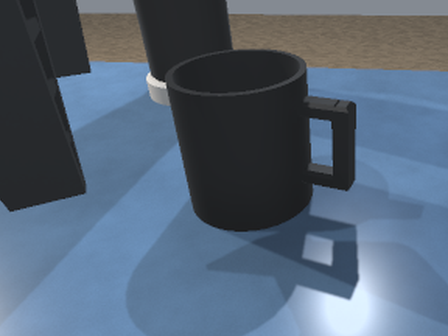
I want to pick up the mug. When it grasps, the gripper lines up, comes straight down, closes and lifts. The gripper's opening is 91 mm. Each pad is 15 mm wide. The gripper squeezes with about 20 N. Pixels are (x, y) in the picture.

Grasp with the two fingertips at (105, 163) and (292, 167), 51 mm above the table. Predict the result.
The fingers miss it, and close on air.
